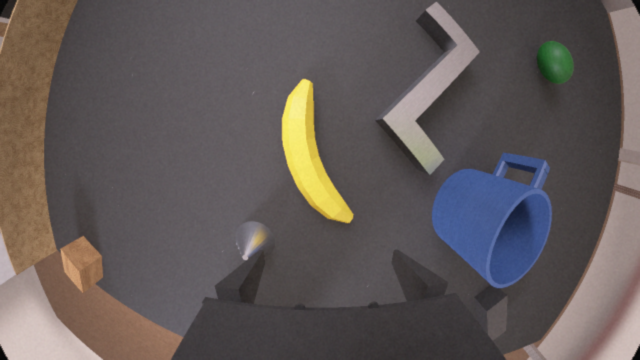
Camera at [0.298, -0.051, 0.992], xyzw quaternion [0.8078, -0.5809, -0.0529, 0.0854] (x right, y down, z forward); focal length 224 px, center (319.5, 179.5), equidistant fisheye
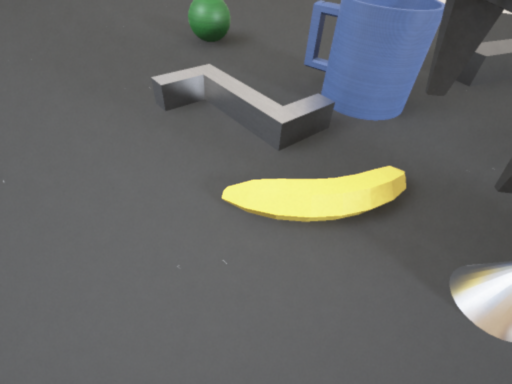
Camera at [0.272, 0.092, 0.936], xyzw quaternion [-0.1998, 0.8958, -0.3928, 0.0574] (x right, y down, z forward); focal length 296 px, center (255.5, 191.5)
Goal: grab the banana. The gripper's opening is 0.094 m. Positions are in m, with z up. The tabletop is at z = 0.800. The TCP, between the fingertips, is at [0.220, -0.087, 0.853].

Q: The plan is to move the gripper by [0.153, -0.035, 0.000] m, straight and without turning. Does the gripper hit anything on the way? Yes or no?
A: No

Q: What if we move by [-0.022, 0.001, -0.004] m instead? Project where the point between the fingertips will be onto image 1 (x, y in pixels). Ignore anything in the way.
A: [318, 278]

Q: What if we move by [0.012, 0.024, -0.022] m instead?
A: [304, 222]
